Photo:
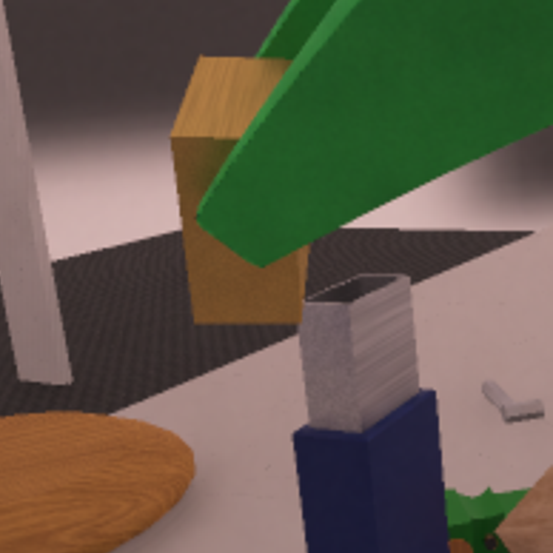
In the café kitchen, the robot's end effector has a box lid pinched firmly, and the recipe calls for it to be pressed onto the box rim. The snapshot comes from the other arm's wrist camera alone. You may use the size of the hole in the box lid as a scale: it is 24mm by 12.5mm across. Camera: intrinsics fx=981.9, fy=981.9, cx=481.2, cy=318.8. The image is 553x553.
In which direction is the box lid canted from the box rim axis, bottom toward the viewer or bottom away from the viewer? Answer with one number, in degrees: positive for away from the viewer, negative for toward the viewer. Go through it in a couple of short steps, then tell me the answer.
If it were straight, the box lid would be seen about 79° from end-on
It's seen about 56° from end-on
Its upper end leans 79 - 56 = 23° toward the viewer, so its bottom points away from the viewer
So: 23
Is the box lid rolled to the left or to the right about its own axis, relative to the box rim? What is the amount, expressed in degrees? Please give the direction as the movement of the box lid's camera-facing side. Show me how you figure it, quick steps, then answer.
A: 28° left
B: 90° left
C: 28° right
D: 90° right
Across its bottom, its midline runs from (206, 273) to (306, 274)
Matched to the box rim, that would run from (215, 261) to (299, 288)
So it's rolled about 28° to the right
So: C
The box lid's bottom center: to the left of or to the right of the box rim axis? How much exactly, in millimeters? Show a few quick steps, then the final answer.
Bottom at (257, 274), box rim at (354, 288)
Gap along the axis ≈ 6.5 mm
Pushed straight on, it lands at (261, 312)
Its miss has a component of 94.7 px to the left
Scale that way ≈ 5.84 px/mm
Offset = 94.7 / 5.84 = 16.2 mm
So: left, 16.2 mm
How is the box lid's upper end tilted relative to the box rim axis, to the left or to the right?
right
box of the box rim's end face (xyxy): [294, 274, 409, 305]
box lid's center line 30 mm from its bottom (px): (243, 106)
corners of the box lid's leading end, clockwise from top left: (217, 229), (311, 230), (301, 325), (194, 324)
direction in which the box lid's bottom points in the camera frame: [-0.07, 0.80, 0.60]
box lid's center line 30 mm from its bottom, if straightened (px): (232, 88)
